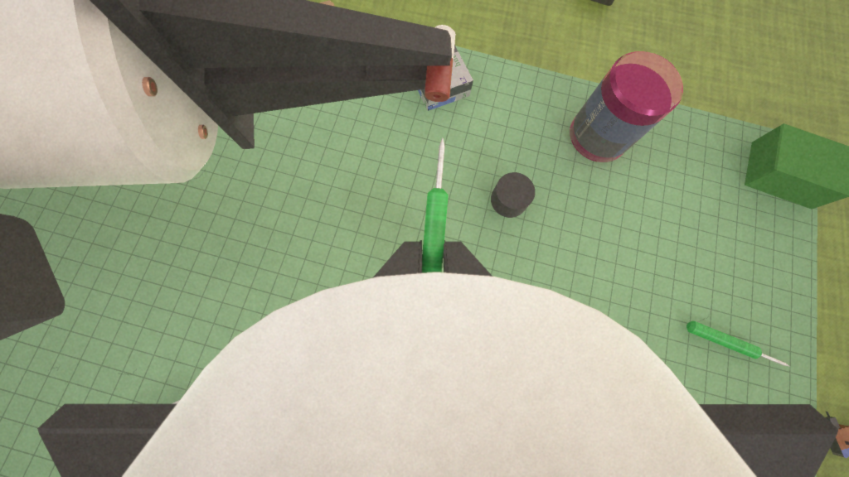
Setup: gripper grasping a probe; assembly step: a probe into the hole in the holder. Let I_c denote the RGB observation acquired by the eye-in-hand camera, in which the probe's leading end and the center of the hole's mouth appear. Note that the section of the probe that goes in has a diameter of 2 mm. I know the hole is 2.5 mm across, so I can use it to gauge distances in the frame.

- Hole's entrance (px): [436, 97]
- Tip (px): [442, 138]
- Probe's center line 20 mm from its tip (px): [437, 194]
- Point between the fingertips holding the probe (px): [432, 250]
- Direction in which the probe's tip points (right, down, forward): [0.08, -1.00, 0.01]
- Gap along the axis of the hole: 12 mm
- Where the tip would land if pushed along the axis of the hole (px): [445, 104]
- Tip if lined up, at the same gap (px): [433, 132]
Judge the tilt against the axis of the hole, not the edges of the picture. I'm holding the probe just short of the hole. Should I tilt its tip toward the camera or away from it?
Away from the camera.
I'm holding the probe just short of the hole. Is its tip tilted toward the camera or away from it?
Toward the camera.
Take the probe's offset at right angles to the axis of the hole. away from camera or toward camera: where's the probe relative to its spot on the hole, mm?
away from camera, 5 mm
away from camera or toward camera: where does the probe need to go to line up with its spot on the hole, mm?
toward camera, 5 mm
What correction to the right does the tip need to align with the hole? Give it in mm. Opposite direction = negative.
-3
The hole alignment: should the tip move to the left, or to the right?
Left
